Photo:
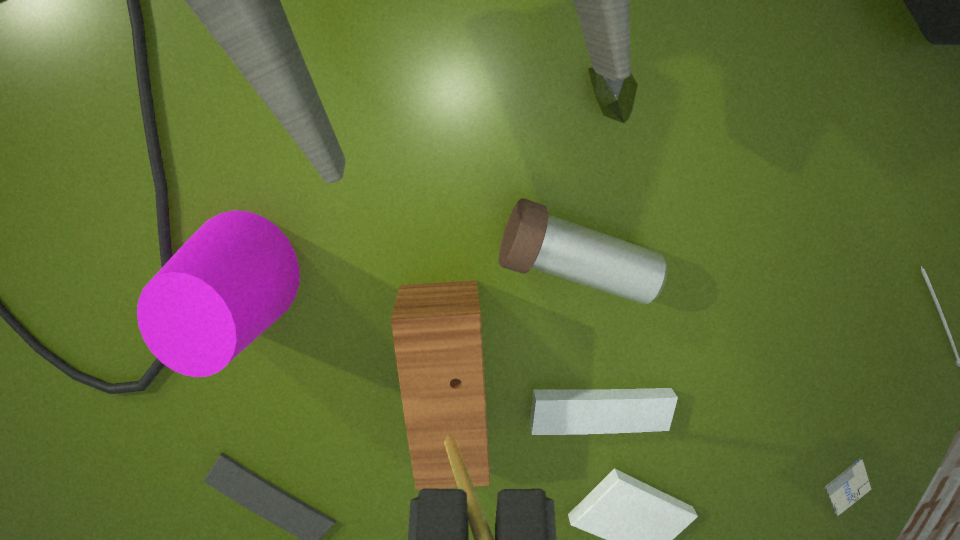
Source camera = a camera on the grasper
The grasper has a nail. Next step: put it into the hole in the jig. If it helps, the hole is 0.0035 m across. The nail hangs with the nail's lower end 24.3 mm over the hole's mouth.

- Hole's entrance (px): (455,383)
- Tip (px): (448,435)
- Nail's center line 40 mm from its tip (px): (474,511)
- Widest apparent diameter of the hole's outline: 12 px
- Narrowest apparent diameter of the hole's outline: 10 px
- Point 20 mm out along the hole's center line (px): (456,423)
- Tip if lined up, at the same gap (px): (456,433)
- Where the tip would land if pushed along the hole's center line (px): (448,385)

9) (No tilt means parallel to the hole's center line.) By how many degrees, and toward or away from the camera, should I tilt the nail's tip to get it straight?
15.3 degrees, toward the camera.

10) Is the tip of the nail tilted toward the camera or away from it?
away

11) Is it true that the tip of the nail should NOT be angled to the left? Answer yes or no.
yes

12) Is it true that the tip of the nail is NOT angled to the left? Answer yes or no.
no
